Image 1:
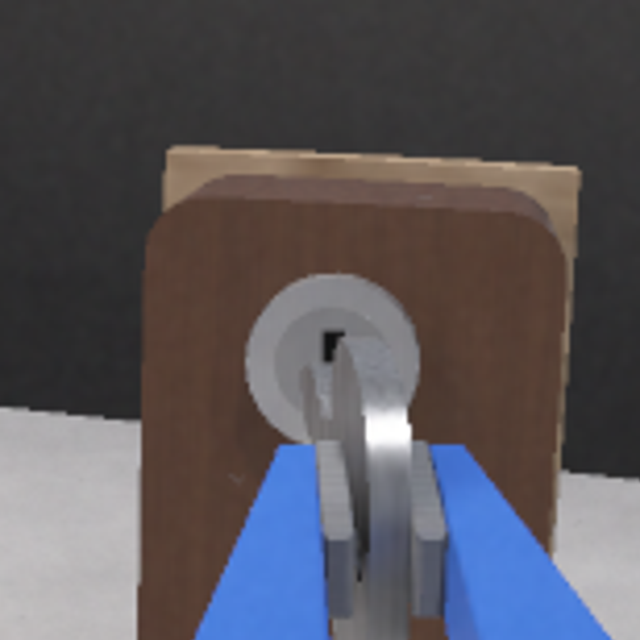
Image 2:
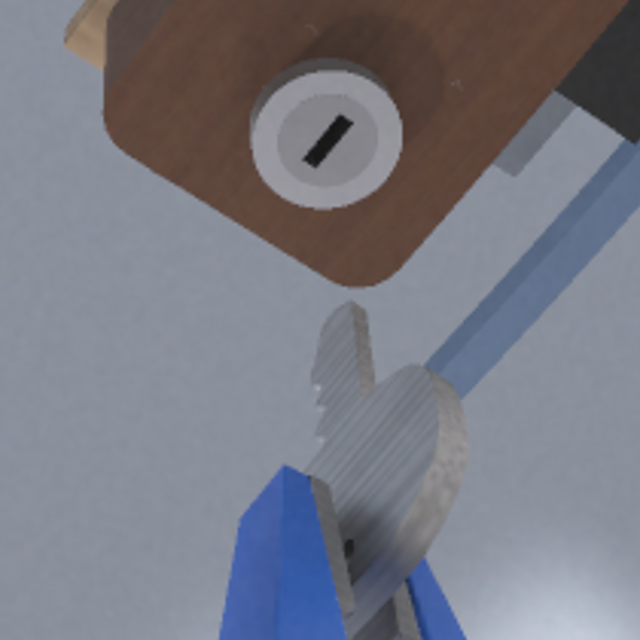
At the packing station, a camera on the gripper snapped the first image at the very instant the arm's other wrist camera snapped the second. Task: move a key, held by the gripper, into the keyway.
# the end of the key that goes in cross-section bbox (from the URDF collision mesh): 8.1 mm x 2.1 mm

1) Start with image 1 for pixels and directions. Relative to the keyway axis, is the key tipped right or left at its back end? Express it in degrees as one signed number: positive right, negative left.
10.2

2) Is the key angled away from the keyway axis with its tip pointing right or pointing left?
left

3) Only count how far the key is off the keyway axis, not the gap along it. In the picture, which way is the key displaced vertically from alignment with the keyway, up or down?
Up

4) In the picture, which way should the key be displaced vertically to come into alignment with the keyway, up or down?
Down

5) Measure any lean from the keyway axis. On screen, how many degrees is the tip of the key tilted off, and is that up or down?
4.1°, up

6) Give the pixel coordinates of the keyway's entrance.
(332, 364)

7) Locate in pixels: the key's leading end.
(312, 377)

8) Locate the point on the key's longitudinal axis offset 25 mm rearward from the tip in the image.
(340, 451)

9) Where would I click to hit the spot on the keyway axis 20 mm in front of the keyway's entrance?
(319, 397)

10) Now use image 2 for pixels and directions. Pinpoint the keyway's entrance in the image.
(327, 141)

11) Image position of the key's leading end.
(336, 321)

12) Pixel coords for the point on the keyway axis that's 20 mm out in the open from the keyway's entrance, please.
(348, 209)

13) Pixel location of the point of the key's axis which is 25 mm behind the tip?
(344, 421)

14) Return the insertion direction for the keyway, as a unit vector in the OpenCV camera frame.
[-0.02, -0.42, 0.91]

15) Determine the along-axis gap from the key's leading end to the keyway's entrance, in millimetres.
39

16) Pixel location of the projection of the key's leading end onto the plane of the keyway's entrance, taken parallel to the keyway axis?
(298, 171)

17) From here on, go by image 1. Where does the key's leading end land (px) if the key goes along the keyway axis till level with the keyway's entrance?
(338, 316)
